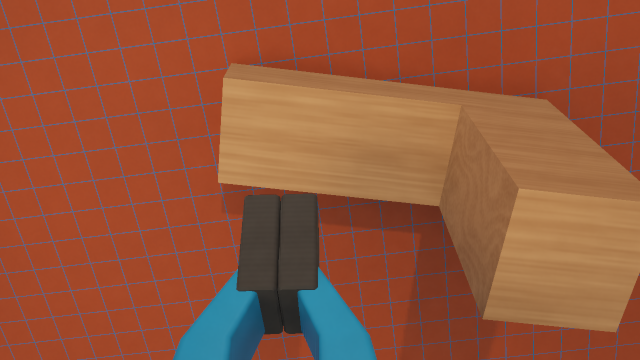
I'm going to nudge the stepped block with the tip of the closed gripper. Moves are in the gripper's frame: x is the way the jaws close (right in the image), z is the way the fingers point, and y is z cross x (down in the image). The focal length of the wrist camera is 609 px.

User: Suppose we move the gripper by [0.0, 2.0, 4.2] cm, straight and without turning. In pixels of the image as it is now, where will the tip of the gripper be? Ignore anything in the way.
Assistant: [292, 150]

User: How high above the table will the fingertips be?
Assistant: 0.0 cm

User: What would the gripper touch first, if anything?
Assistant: The stepped block

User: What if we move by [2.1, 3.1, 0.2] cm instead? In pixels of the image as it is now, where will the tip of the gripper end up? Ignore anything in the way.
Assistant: [365, 277]

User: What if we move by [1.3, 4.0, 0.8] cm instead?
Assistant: [335, 275]
